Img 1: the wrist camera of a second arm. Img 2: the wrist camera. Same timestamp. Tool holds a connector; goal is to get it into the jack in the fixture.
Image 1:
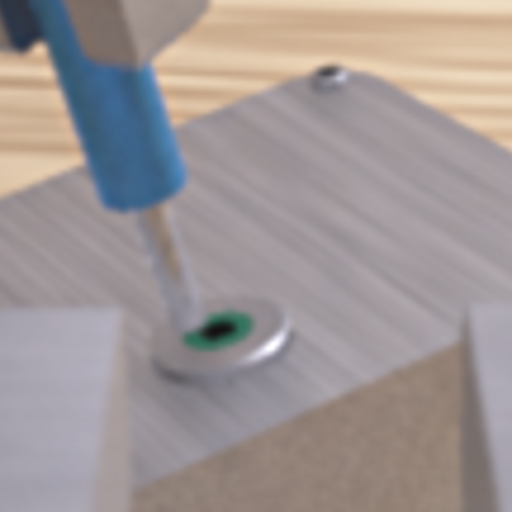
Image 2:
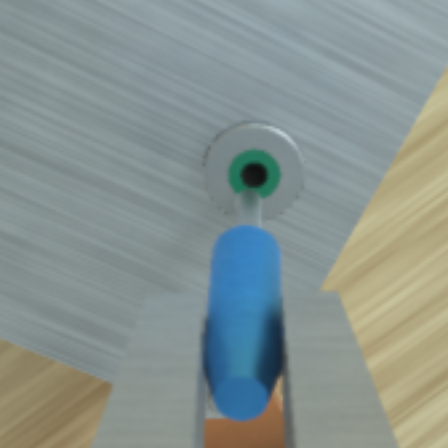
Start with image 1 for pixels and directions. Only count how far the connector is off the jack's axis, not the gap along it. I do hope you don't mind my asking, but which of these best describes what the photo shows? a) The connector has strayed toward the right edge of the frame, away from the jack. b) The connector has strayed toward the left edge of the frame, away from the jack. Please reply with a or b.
b
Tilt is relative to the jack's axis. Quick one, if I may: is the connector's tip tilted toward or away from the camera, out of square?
Away
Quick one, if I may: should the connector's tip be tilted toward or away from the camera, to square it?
Toward
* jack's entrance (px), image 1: [218, 330]
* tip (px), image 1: [190, 326]
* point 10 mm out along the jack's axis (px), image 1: [199, 252]
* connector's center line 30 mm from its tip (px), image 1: [109, 87]
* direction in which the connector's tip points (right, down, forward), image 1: [0.24, 0.79, 0.57]
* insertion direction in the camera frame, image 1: [0.18, 0.83, 0.53]
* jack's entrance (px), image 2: [254, 175]
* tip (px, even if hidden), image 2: [248, 199]
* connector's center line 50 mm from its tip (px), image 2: [241, 389]
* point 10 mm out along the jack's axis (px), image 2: [255, 199]
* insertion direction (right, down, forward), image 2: [-0.02, -0.49, 0.87]
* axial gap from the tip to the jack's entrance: 0.23 cm
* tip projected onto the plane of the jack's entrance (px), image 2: [248, 194]
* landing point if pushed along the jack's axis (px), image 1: [194, 343]
